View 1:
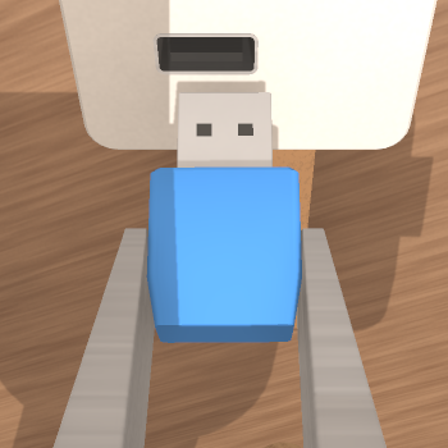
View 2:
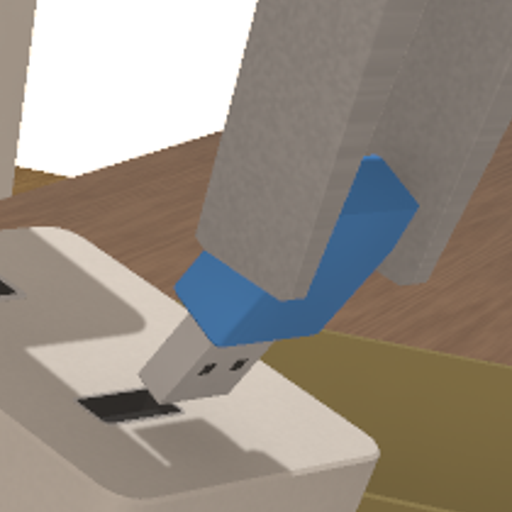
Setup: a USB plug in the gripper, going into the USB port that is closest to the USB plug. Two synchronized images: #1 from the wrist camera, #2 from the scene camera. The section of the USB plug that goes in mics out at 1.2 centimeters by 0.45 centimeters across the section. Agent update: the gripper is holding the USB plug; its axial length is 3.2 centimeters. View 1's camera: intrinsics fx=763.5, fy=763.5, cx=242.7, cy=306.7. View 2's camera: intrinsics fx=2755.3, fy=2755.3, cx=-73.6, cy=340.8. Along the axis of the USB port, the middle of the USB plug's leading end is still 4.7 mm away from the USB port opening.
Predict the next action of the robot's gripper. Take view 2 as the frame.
Tilt the USB plug's tail end 16.5° left and 11.3° away from the camera, pivoting on its leading end. Move the USB plug 5 mm left. Then slide it straight in.
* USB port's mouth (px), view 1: (206, 54)
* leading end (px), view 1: (225, 100)
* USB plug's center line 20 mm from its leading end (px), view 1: (225, 240)
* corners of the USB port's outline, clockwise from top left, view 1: (156, 36), (254, 36), (254, 71), (159, 71)
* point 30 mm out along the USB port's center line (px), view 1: (198, 217)
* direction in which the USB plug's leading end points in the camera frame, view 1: [-0.01, -0.95, 0.31]
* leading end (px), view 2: (182, 385)
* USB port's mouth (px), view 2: (129, 406)
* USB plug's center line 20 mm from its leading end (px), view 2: (287, 262)
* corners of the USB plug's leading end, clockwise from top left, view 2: (135, 374), (206, 364), (228, 395), (158, 406)
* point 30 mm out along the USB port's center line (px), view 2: (220, 162)
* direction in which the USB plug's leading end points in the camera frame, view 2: [-0.50, 0.65, 0.57]
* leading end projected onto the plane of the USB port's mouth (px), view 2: (168, 421)
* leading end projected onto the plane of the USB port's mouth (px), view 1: (225, 79)
